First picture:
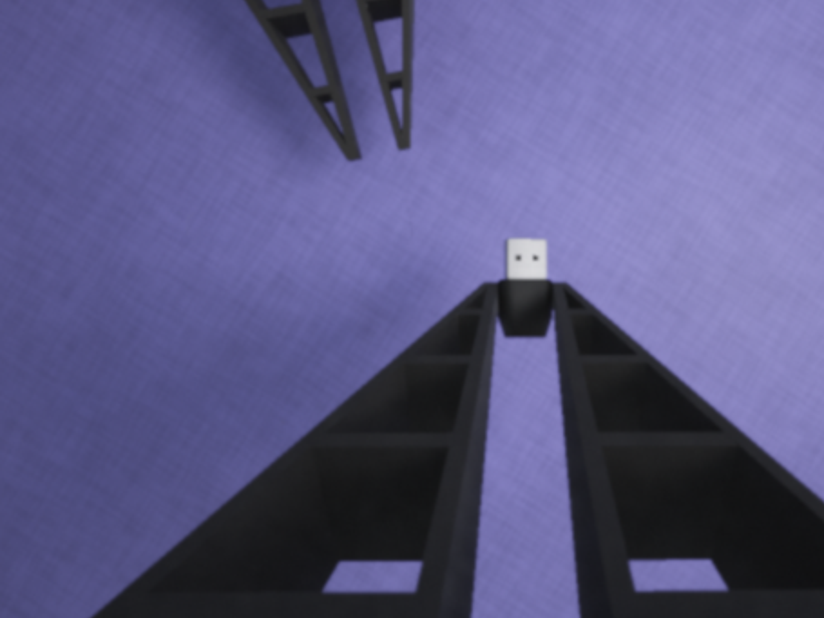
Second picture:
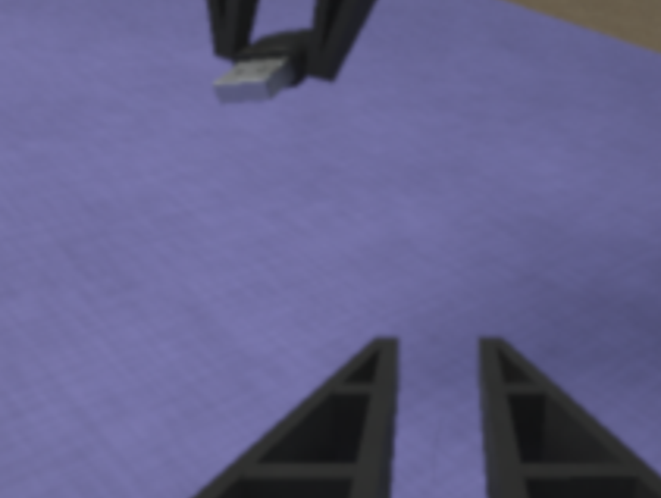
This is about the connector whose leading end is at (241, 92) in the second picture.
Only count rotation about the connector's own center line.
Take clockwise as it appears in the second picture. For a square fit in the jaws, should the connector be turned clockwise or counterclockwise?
clockwise
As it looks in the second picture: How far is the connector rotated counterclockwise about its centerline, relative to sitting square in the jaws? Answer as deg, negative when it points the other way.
+16
